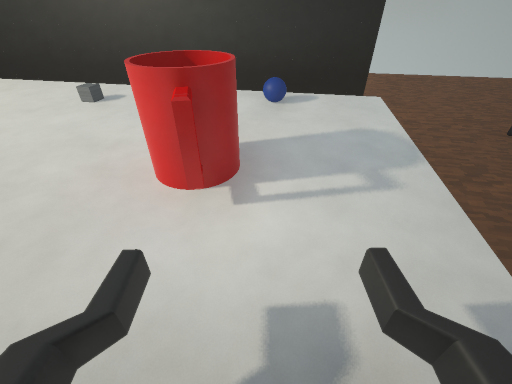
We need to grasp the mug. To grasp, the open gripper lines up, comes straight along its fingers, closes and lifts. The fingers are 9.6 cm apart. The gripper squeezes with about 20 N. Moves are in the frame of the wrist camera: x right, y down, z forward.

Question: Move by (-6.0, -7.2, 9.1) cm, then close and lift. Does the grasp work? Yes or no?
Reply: Yes
